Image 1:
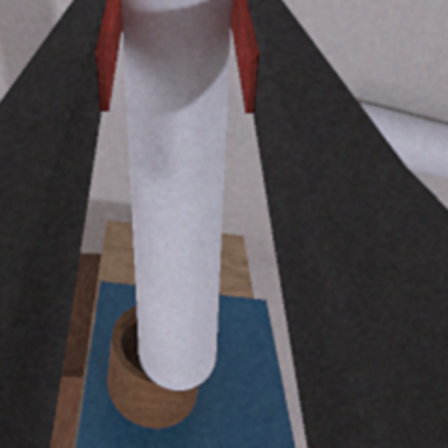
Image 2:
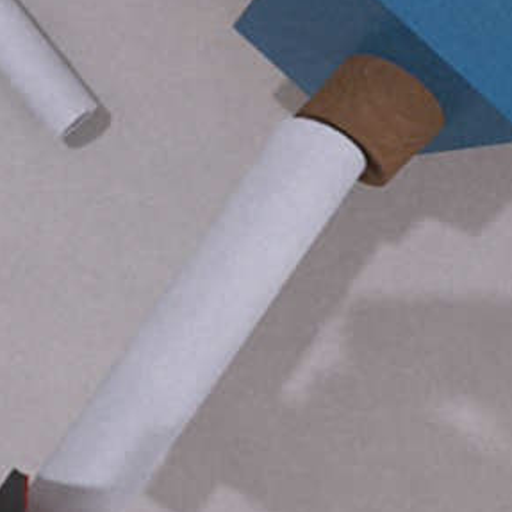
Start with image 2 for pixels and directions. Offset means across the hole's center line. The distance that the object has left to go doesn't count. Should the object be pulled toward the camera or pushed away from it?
pushed

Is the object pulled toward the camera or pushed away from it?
pulled

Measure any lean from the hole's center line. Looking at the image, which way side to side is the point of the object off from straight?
Left

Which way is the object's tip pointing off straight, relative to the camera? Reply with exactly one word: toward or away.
away

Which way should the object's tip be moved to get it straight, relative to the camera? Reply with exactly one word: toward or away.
toward

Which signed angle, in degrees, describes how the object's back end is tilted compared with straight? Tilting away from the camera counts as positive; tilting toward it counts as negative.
-7.8°

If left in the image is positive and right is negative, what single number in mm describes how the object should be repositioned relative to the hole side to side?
-3.4 mm

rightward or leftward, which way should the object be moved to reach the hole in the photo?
rightward
